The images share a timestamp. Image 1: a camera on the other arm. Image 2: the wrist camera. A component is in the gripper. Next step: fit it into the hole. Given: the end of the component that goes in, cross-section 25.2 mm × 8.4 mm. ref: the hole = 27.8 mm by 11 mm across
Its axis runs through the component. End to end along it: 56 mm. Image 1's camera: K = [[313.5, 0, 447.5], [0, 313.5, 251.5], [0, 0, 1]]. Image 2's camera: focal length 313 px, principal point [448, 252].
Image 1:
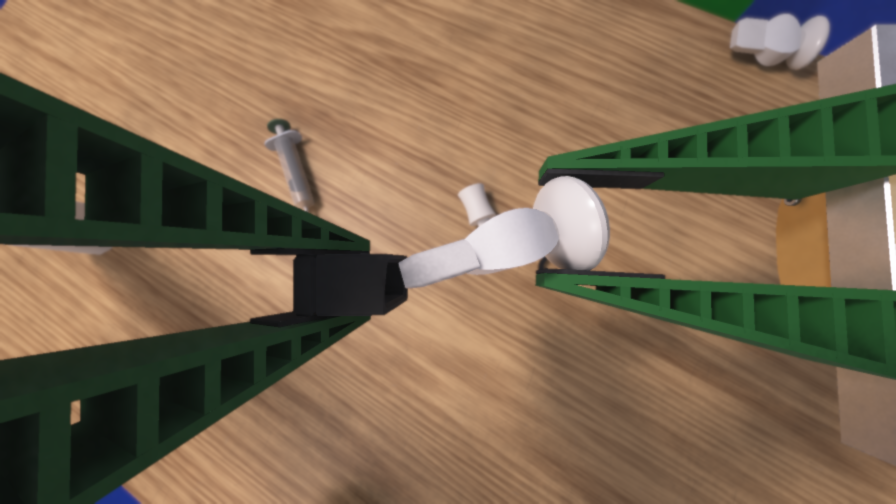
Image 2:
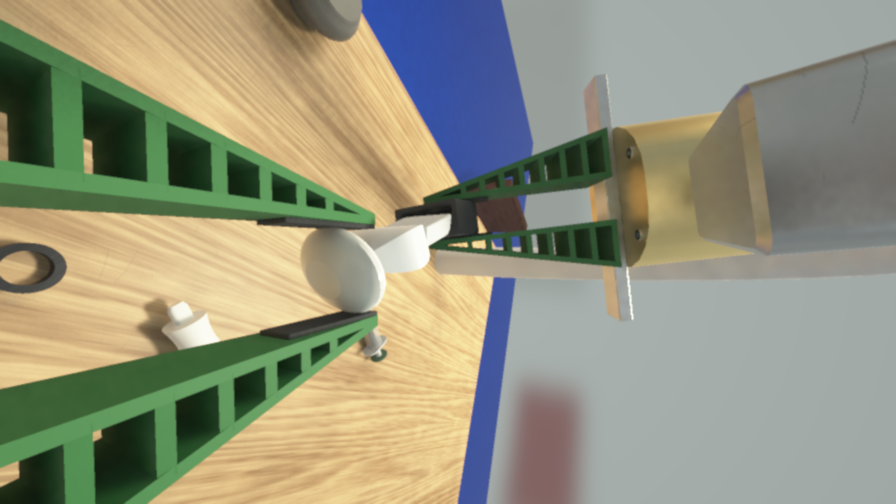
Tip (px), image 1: [404, 276]
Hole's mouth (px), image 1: [397, 280]
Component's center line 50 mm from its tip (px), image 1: [566, 226]
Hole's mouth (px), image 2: [425, 221]
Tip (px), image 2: [432, 223]
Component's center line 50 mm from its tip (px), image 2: [339, 271]
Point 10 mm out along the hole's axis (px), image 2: [412, 221]
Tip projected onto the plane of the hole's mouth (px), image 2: [436, 223]
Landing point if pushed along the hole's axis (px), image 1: [392, 276]
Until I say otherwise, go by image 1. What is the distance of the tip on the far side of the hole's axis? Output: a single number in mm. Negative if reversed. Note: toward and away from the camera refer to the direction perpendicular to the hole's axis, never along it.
-6.0
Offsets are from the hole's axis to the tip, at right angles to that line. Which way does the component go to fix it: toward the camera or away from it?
Away from the camera, 6.0 mm.
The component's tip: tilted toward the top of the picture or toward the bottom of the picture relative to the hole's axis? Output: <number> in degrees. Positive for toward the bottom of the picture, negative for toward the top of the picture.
+17
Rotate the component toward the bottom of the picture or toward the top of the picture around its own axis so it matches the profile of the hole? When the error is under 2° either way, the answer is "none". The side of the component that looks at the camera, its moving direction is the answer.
Down
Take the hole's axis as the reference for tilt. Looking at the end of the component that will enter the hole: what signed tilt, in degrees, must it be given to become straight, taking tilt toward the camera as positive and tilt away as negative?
-9°
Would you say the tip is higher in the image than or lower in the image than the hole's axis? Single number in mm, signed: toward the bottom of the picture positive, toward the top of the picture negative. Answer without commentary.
-1.1
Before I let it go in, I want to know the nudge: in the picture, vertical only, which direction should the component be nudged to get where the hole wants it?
Down
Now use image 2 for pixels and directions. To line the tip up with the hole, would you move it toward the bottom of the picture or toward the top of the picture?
Up
